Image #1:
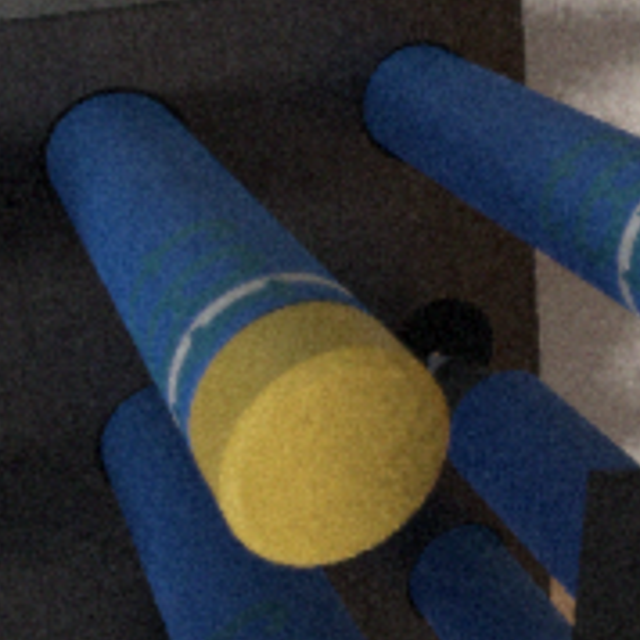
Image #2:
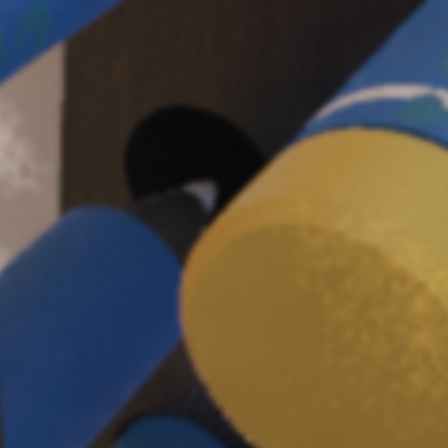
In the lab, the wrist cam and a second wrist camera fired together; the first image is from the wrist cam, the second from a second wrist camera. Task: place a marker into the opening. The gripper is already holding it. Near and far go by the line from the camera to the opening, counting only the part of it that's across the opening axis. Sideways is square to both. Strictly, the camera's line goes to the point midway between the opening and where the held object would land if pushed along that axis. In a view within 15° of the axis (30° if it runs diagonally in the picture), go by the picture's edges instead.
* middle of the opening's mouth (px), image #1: [440, 354]
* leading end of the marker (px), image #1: [433, 359]
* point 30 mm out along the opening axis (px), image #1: [537, 446]
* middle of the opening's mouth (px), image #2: [197, 181]
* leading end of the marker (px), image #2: [208, 188]
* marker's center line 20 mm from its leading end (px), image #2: [124, 272]
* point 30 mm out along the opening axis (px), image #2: [64, 312]
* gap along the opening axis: 0.7 mm
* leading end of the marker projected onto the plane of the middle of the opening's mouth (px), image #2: [211, 185]
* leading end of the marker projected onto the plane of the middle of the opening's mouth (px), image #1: [431, 357]

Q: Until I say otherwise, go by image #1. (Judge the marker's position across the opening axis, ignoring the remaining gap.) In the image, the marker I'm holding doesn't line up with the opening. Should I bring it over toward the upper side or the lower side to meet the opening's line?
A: upper

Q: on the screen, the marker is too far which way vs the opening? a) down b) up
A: a

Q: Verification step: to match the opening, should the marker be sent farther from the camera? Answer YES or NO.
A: YES

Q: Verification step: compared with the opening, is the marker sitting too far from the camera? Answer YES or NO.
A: NO
